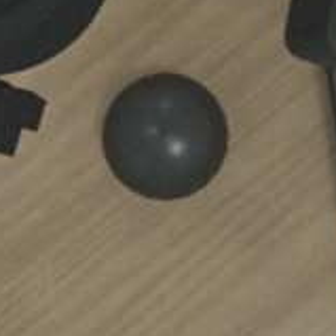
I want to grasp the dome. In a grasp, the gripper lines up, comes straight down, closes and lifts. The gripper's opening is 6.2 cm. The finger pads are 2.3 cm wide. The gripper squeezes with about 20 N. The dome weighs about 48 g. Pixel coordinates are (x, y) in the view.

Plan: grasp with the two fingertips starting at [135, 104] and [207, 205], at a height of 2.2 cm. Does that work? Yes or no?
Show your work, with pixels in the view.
Way in: a finger hits the dome at [138, 99].
Answer: No
